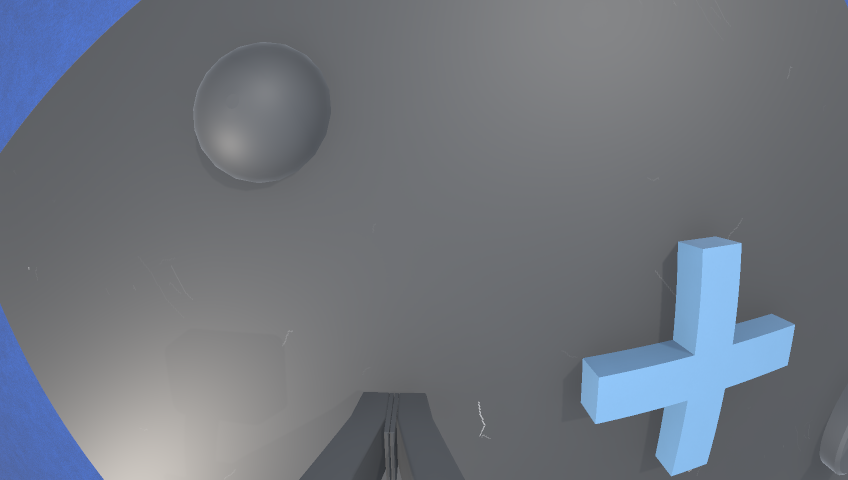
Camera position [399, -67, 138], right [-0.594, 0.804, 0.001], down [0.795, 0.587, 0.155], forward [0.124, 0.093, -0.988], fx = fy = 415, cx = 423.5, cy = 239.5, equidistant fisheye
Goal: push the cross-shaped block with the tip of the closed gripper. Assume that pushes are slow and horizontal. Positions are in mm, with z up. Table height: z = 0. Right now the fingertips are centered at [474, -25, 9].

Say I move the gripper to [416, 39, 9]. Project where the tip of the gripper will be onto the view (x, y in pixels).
[621, 386]

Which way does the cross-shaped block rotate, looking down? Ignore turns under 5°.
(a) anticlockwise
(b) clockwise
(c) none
c

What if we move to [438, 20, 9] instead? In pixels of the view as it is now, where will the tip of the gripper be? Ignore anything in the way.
[551, 406]

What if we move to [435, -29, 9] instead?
[452, 333]
